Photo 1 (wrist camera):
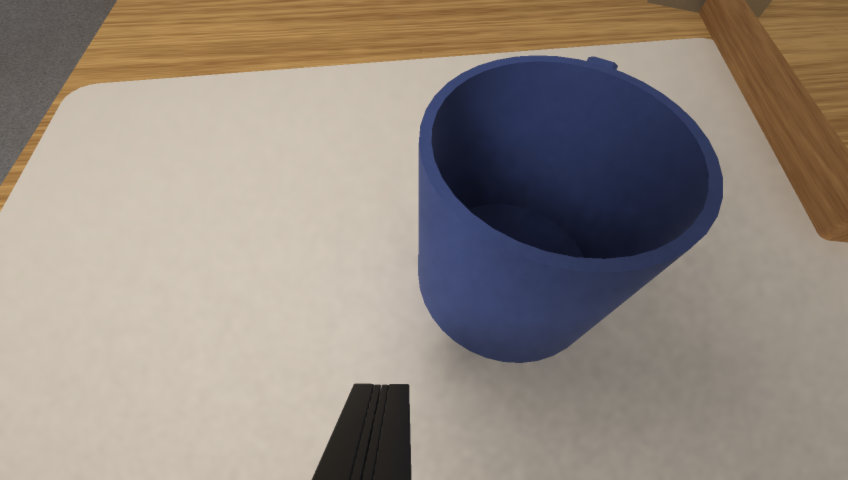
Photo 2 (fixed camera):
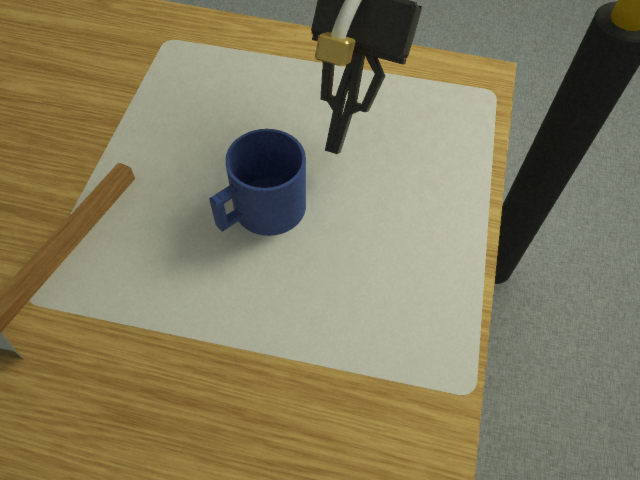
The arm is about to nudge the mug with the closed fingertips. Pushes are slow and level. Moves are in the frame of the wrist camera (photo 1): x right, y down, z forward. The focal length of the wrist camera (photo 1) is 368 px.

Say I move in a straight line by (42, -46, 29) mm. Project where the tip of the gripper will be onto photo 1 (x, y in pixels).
(510, 243)

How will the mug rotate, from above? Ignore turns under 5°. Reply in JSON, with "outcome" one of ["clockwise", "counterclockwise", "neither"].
{"outcome": "neither"}

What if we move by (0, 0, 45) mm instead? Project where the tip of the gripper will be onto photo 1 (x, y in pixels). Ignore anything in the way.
(394, 360)

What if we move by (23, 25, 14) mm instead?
(462, 474)

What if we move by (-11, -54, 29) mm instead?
(359, 220)

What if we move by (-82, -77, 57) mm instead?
(205, 169)

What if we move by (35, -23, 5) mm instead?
(505, 326)
